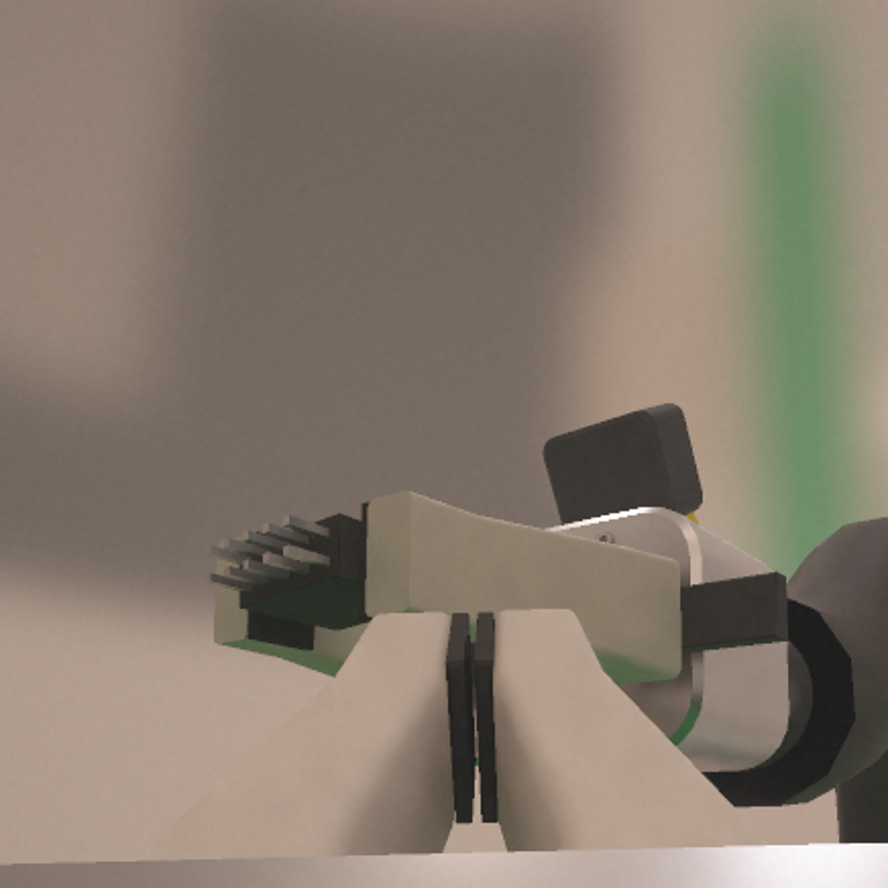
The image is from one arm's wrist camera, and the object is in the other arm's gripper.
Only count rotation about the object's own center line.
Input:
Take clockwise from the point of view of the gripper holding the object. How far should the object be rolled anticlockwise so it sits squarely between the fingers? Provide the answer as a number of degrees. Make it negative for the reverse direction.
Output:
4.1
